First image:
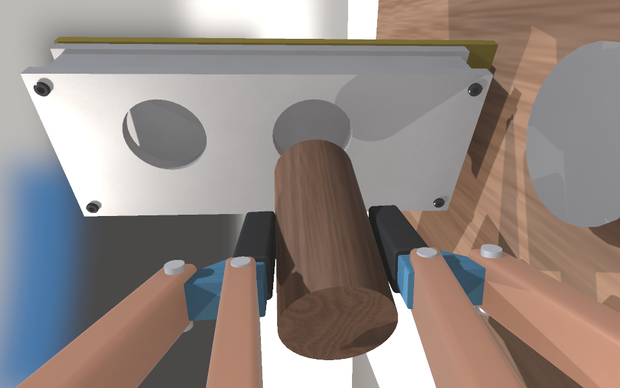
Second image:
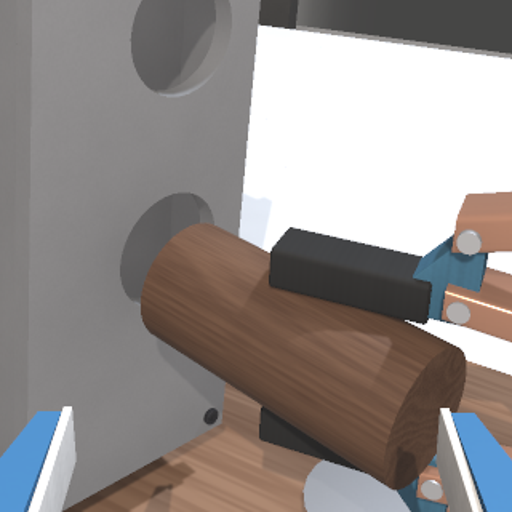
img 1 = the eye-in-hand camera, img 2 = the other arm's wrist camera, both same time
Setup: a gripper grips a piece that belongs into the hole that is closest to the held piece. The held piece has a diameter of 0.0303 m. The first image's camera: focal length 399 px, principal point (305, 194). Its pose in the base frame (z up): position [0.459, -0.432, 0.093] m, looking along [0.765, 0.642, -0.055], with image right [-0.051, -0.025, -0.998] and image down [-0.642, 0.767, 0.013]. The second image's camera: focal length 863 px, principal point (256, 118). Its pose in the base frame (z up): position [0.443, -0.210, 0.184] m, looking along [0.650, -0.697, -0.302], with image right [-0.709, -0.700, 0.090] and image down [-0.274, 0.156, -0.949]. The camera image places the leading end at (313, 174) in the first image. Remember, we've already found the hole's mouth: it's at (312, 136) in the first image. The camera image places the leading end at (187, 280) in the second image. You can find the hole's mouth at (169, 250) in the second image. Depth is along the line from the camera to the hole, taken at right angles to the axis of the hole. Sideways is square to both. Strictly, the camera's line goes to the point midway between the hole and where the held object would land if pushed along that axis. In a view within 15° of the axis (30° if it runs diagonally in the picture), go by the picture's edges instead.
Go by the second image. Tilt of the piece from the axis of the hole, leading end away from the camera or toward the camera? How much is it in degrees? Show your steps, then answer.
If it were straight, the piece would be seen about 50° from end-on
It's seen about 53° from end-on
Its tail end leans 53 - 50 = 3° away from the camera, so its leading end points toward the camera
=> toward, 3°
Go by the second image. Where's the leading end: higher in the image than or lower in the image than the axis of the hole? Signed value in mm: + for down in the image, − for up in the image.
4.3
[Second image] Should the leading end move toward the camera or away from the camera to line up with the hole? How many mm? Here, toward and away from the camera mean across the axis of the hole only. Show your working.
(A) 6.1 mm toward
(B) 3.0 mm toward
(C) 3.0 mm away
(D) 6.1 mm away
The second image: leading end at (187, 280), hole at (169, 250)
The first image: leading end at (313, 174), hole at (312, 136)
Let g be the gap along the axis, d the offset away from the second image's camera, and s the offset downward in the second image
s ≈ 4.3 mm
In the second image it looks 7.5 mm out along the axis: 0.74 g + 0.67 d - 0.01 s = 7.5
In the first image it looks 14.5 mm out along the axis: 0.53 g - 0.59 d + 0.61 s = 14.5
Solving: g = 15.7 mm, d = -6.1 mm
=> D
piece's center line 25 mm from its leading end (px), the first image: (320, 215)
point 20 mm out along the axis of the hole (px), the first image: (316, 165)
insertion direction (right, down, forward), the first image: [-0.05, -0.64, 0.77]
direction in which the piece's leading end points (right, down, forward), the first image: [-0.07, -0.60, 0.80]
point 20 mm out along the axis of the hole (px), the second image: (221, 280)
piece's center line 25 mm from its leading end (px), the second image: (263, 324)
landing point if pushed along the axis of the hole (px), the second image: (147, 256)
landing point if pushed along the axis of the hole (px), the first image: (311, 151)
